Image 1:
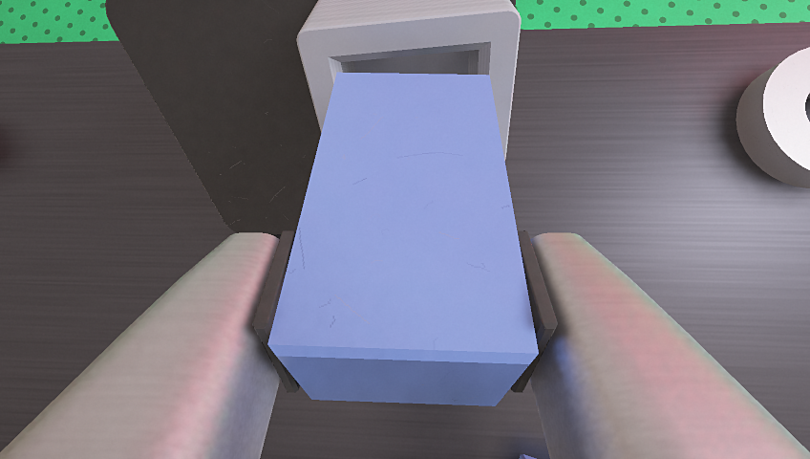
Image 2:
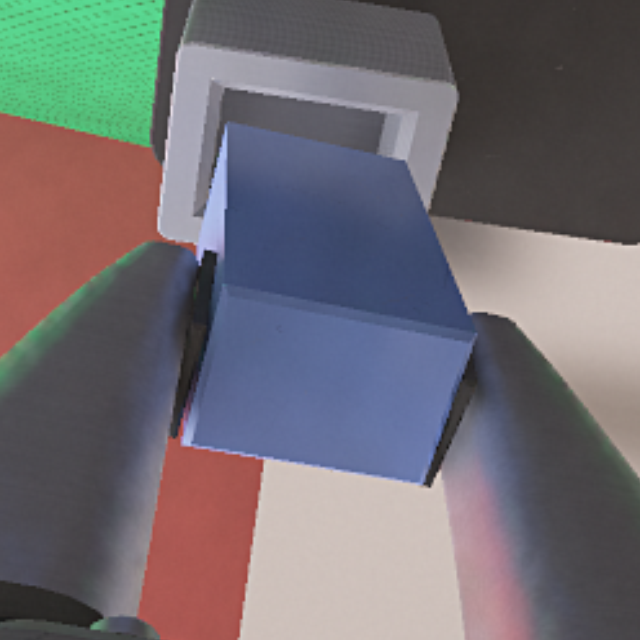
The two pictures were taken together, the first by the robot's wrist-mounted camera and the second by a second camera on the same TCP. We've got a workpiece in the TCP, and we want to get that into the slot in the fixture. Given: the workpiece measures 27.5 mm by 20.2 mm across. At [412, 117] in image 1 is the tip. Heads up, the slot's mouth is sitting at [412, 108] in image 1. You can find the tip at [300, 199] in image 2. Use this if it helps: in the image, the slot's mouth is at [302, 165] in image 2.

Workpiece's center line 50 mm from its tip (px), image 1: [403, 368]
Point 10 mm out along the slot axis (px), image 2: [301, 198]
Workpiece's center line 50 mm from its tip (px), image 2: [327, 383]
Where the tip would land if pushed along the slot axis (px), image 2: [301, 175]
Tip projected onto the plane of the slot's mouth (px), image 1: [411, 100]
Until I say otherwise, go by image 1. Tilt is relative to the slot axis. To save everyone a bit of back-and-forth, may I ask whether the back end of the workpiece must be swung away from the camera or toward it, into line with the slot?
Toward
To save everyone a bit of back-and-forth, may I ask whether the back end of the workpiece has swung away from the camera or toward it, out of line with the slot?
Away
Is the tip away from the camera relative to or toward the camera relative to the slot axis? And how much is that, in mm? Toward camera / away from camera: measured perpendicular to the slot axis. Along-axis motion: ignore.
Toward, 1.8 mm
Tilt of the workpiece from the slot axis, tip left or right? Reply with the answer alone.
Right
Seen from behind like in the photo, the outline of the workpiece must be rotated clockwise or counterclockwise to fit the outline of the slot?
counterclockwise
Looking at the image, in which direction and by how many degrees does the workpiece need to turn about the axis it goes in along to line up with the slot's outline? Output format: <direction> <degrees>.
counterclockwise 5
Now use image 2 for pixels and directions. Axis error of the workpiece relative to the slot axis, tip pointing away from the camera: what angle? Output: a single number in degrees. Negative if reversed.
8
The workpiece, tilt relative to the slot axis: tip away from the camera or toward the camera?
Away
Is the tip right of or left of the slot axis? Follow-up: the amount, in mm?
Left, 0.1 mm
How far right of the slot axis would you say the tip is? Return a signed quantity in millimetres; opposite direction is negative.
-0.1
